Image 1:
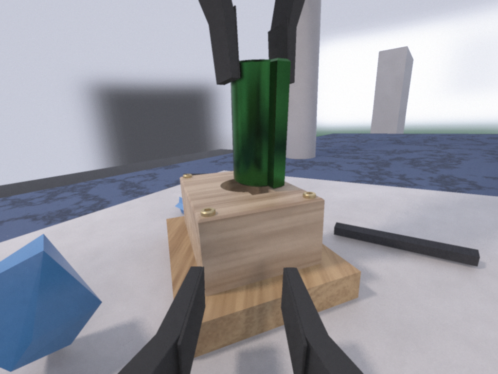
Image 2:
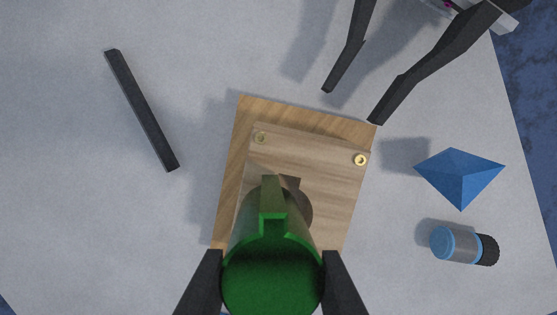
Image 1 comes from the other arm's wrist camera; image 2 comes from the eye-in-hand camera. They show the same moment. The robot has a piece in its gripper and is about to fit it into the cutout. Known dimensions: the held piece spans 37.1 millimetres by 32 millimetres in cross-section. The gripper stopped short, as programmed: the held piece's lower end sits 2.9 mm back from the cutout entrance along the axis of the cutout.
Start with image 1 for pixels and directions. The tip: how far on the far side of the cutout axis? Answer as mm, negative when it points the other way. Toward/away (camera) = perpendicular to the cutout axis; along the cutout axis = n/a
1.1
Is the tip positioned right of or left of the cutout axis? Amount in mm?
6.6 mm right
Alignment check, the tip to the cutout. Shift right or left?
Left
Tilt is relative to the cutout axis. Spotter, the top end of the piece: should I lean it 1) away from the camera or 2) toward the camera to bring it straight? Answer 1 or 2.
1
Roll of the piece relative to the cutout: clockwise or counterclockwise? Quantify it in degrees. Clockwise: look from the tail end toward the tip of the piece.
11.7° counterclockwise
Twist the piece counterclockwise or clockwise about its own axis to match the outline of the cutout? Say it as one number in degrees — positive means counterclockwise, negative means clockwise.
-11.7
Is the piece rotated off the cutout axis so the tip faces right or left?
Left
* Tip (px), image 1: [258, 178]
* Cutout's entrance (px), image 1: [248, 183]
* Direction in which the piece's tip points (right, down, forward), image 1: [0.01, 0.93, 0.36]
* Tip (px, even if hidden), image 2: [269, 212]
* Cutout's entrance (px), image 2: [280, 215]
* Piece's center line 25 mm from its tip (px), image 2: [270, 230]
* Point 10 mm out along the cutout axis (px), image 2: [281, 223]
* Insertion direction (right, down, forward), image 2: [-0.02, -0.20, 0.98]
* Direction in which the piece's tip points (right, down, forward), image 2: [-0.05, -0.11, 0.99]
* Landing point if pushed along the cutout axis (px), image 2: [269, 210]
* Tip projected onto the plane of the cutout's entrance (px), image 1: [258, 183]
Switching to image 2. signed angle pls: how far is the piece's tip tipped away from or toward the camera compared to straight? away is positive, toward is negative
+5.2°
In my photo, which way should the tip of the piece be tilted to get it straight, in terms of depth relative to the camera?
Toward the camera
